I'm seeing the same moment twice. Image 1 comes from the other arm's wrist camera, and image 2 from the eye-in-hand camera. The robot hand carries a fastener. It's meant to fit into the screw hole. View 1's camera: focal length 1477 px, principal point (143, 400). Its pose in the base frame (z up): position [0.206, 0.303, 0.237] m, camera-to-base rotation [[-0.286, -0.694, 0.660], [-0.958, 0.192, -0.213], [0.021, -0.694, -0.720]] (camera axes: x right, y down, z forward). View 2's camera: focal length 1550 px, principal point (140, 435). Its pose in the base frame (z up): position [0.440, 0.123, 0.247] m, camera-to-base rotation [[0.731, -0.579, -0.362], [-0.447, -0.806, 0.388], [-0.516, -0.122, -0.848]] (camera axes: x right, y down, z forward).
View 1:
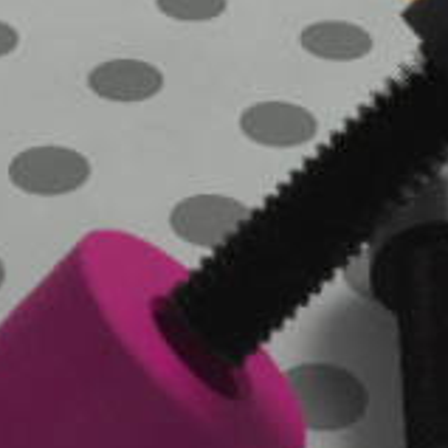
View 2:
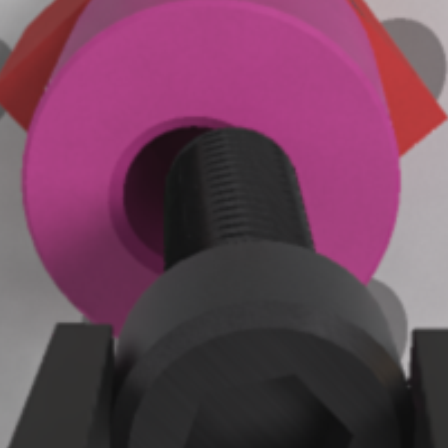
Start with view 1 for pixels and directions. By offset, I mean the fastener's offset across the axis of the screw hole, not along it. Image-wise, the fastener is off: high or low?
High

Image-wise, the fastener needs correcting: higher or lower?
Lower

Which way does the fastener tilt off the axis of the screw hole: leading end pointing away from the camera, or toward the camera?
toward

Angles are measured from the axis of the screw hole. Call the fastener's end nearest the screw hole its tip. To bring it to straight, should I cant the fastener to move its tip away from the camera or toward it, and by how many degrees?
Tip away from the camera, 3°

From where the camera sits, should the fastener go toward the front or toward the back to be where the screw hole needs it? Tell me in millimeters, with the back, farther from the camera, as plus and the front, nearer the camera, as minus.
-5.3 mm
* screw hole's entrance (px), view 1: (202, 348)
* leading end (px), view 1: (203, 330)
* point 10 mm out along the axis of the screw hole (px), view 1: (241, 311)
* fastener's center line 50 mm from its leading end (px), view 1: (406, 134)
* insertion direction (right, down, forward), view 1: [-0.67, 0.64, 0.38]
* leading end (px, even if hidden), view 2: (231, 189)
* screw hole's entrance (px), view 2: (194, 201)
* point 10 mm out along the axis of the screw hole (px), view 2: (191, 224)
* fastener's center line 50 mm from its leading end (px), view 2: (248, 327)
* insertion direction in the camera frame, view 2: [0.07, -0.46, 0.88]
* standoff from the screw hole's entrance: 0.7 mm
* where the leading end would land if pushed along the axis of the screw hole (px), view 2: (231, 188)
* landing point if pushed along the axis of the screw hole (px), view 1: (200, 332)
